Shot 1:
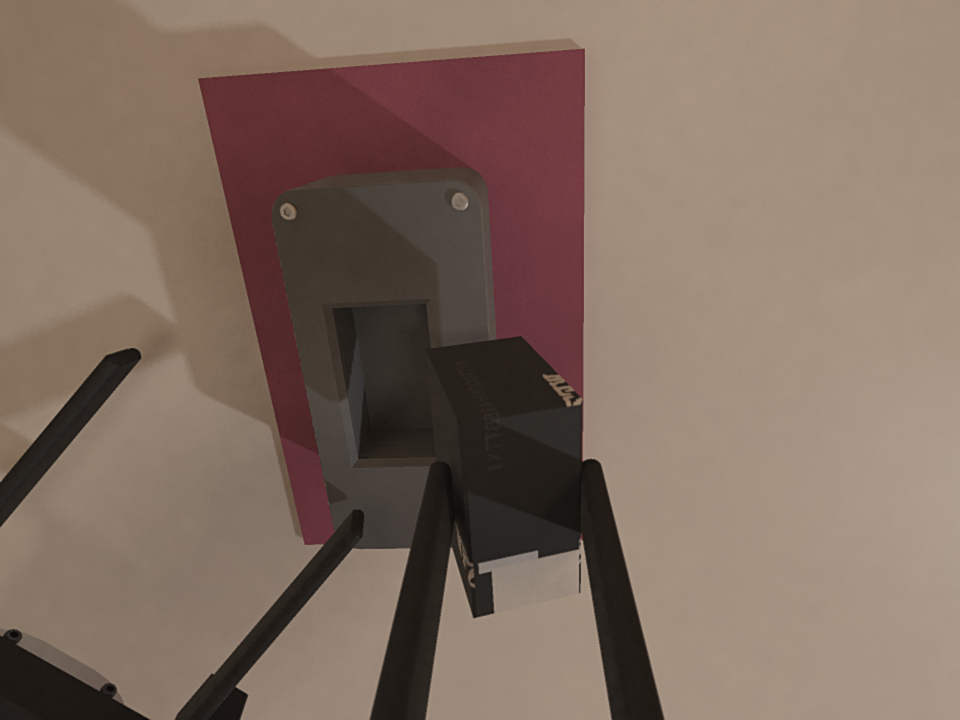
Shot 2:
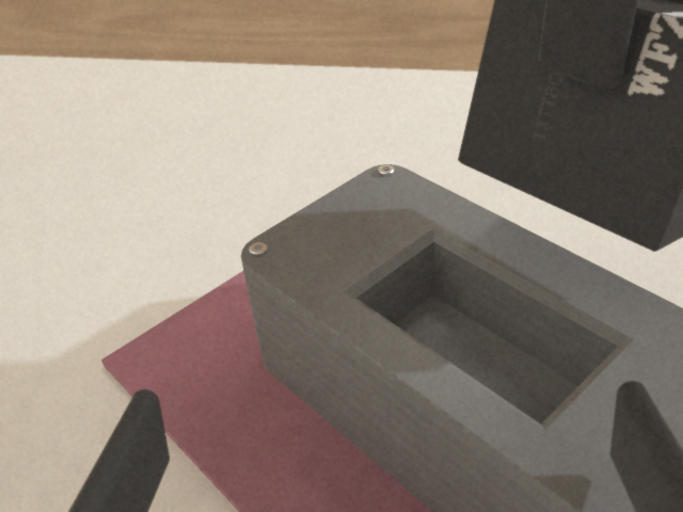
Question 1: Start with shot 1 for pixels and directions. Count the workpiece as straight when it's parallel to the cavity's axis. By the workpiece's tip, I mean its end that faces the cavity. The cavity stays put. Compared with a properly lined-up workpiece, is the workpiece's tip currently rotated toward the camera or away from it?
The tip is rotated 7° away from the camera.
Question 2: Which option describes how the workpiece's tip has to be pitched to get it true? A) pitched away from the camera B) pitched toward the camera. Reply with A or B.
B
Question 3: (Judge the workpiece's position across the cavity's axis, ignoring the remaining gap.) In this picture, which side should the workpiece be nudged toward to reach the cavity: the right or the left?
It should be nudged toward the left.
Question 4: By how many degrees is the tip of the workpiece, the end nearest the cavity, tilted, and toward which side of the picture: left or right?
16° to the left
